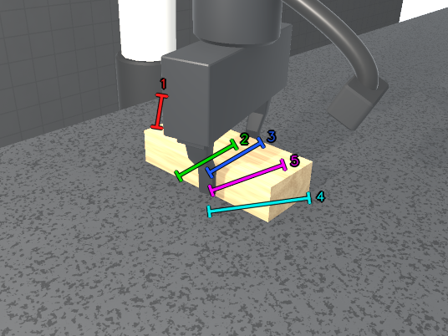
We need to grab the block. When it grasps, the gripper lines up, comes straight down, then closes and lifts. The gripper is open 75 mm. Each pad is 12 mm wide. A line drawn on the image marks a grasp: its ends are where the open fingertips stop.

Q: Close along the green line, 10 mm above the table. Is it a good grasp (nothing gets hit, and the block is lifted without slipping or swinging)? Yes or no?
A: Yes
